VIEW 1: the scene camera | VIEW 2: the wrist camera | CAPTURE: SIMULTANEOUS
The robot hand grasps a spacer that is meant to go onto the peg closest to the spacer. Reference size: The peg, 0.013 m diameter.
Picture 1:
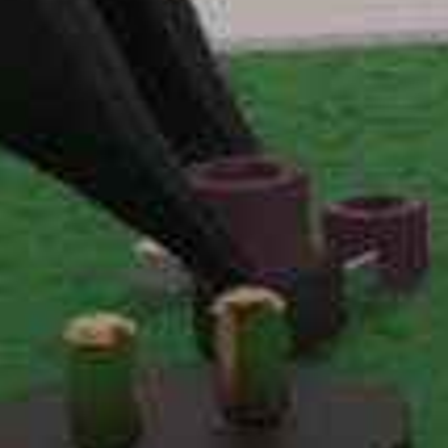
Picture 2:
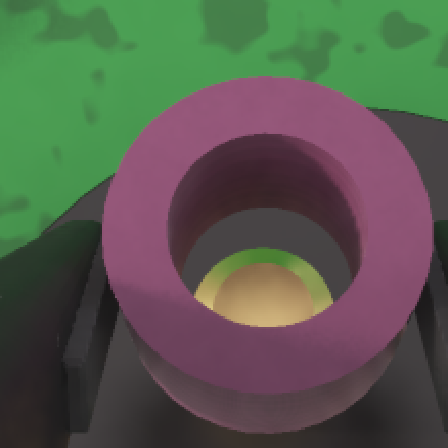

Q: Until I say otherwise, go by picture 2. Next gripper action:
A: It's lined up and straight, so push it straight on.
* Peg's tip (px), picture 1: (247, 295)
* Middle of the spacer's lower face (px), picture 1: (247, 263)
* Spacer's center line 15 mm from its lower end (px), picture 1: (242, 183)
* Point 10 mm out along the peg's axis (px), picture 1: (244, 242)
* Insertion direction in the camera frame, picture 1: [0.02, 0.96, 0.28]
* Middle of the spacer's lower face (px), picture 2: (266, 289)
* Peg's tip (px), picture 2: (262, 311)
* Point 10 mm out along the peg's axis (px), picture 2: (262, 281)
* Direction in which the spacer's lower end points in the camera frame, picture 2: [-0.01, 0.39, 0.92]
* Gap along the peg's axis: 6 mm
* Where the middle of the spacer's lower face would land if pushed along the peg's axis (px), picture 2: (266, 308)
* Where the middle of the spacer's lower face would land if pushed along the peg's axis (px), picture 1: (249, 296)
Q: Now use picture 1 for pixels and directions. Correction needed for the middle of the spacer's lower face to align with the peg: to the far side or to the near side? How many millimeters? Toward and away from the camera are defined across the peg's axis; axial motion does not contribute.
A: 0 mm
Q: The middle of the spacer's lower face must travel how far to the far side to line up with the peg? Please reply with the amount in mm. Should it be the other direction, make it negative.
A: 0
